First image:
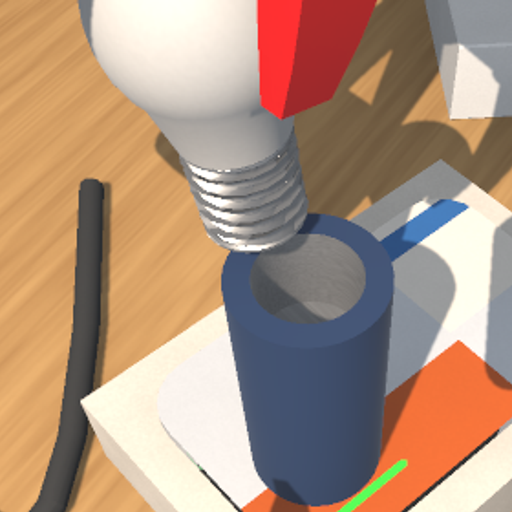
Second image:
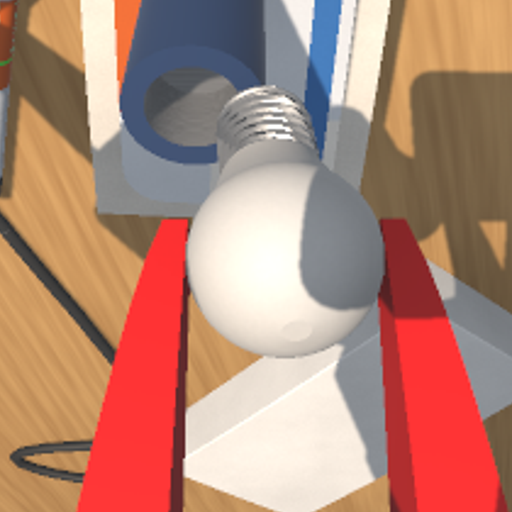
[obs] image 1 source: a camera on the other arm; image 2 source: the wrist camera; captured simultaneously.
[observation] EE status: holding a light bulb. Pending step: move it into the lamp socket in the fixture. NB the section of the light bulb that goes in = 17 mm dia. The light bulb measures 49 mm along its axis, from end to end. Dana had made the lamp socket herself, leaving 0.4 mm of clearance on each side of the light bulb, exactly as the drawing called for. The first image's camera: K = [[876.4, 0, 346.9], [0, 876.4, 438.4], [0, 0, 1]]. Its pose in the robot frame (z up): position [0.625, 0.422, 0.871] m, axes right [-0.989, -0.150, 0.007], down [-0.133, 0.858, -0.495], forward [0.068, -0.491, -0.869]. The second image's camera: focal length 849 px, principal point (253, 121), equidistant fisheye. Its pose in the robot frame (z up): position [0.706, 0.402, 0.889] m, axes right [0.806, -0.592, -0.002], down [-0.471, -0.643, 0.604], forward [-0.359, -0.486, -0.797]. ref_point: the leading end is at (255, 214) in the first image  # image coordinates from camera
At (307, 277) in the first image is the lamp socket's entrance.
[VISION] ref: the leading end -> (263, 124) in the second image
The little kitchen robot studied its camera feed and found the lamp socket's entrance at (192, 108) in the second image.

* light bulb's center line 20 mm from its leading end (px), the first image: (228, 108)
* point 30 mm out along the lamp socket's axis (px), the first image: (300, 117)
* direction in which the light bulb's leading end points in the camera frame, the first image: [0.10, 0.50, 0.86]
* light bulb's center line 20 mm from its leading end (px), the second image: (274, 193)
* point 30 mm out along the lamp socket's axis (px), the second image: (181, 225)
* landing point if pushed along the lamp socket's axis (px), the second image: (262, 113)
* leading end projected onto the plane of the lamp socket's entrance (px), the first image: (257, 229)
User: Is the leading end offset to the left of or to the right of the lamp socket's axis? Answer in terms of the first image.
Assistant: left
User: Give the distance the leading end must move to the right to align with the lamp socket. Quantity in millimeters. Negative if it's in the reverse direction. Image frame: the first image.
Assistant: 7.1
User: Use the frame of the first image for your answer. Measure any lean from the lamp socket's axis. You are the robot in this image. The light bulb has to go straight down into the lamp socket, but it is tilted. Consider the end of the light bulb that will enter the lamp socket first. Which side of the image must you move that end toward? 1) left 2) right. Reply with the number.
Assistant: 1
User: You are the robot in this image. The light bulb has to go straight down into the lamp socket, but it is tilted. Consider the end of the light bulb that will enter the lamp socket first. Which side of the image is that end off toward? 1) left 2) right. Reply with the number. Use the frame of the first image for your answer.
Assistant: 2
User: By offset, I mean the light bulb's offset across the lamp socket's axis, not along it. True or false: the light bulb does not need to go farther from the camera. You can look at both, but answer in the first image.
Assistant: True
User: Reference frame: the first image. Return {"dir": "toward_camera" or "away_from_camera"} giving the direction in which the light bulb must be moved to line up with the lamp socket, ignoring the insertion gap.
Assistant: {"dir": "toward_camera"}
